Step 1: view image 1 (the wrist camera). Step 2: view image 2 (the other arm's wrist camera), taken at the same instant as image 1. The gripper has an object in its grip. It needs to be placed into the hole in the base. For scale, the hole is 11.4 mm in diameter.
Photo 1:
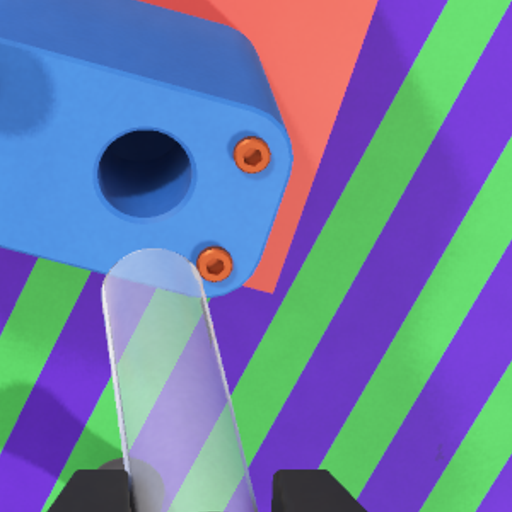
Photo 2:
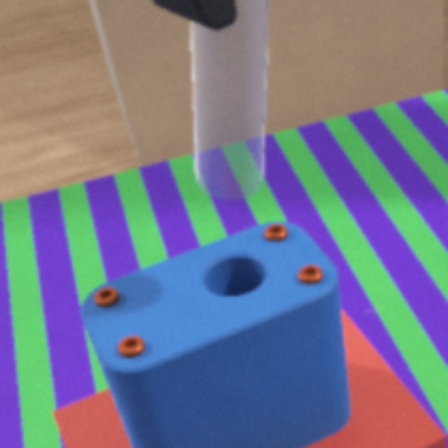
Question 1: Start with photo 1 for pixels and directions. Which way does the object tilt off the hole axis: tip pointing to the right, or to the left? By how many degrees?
3° left
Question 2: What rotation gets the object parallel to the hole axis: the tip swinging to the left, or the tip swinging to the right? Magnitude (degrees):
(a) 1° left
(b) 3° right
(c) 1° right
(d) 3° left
b
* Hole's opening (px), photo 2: (235, 274)
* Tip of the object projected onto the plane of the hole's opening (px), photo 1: (144, 208)
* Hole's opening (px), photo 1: (144, 175)
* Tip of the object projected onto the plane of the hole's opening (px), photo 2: (249, 283)
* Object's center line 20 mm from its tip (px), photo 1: (173, 405)
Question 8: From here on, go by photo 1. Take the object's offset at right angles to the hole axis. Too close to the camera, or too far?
Too far.
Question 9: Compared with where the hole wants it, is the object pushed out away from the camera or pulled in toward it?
Pushed out
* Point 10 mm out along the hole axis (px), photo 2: (226, 231)
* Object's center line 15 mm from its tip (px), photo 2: (229, 101)
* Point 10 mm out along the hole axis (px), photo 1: (147, 206)
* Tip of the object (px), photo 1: (151, 286)
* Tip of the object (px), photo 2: (229, 180)
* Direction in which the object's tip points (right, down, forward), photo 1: [-0.07, -0.48, 0.87]
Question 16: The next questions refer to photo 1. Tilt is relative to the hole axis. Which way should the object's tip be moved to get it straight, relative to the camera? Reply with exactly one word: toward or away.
away
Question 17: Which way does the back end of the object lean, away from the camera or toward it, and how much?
Away from the camera, 10 degrees.
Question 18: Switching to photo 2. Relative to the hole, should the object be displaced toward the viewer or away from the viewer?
Away from the viewer
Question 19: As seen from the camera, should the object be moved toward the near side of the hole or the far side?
far
